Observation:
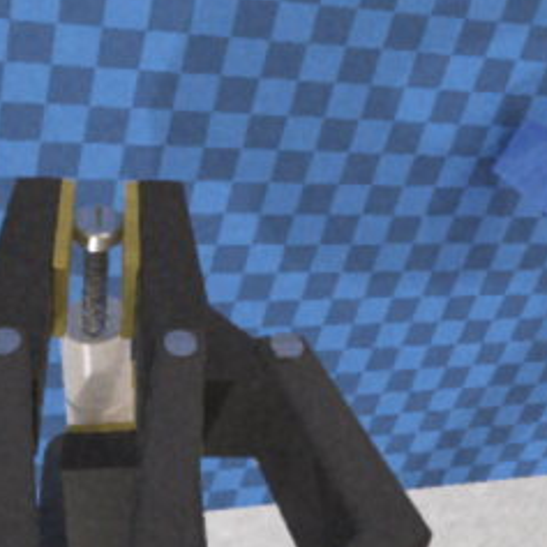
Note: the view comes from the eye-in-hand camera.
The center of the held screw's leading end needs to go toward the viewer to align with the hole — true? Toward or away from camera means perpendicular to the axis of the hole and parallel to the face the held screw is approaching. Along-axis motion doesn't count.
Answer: No
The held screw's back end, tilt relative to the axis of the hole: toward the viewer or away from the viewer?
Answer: Toward
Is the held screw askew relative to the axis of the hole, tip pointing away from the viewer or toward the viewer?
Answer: Away
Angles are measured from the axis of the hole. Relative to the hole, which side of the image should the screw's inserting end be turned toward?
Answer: Right
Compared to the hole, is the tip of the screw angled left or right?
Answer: Left.
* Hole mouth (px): (93, 317)
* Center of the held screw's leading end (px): (93, 329)
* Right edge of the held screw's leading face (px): (105, 329)
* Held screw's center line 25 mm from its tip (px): (97, 230)
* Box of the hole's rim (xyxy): [79, 307, 108, 327]
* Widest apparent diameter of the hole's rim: 29 px
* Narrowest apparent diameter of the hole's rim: 20 px
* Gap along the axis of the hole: 2 mm
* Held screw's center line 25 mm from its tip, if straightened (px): (86, 224)
